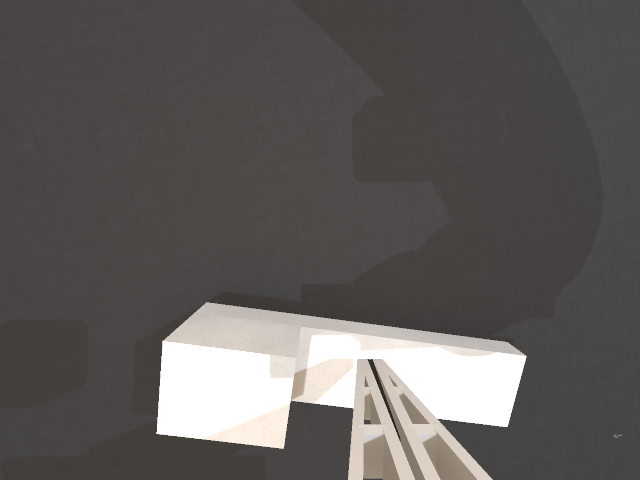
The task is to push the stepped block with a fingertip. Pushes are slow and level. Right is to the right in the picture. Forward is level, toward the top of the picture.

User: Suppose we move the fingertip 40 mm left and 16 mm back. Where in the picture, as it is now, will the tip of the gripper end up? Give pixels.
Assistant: (272, 399)

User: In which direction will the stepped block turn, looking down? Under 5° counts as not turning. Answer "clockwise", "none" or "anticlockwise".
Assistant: none

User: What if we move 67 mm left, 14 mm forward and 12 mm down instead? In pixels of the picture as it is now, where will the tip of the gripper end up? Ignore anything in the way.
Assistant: (216, 320)
